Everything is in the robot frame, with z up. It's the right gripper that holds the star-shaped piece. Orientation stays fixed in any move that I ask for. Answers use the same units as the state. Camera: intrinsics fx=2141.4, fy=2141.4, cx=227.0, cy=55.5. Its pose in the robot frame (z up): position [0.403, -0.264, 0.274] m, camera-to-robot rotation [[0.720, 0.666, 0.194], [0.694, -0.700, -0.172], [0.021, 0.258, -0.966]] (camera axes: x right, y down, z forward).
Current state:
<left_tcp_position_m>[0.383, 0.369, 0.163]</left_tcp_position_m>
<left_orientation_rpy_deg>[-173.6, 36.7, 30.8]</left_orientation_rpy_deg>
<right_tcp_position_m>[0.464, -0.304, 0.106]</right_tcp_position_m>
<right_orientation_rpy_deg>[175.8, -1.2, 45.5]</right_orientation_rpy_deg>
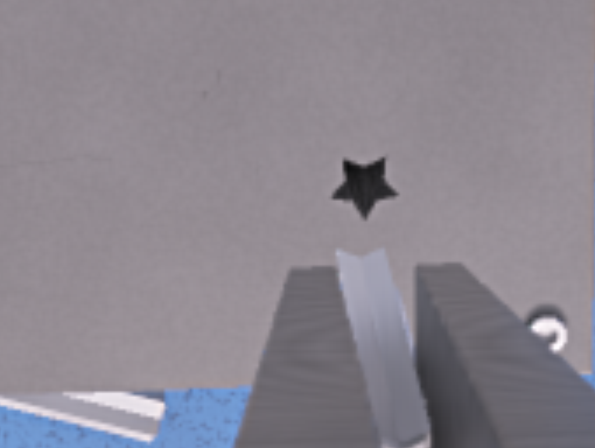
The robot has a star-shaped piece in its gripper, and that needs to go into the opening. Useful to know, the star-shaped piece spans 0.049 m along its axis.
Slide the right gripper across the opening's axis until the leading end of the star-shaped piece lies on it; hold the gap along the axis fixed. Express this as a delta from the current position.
[0.003, 0.001, 0.000]

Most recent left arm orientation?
[-173.6, 36.7, 30.8]

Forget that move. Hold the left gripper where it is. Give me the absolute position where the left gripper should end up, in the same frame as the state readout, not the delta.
[0.383, 0.369, 0.163]
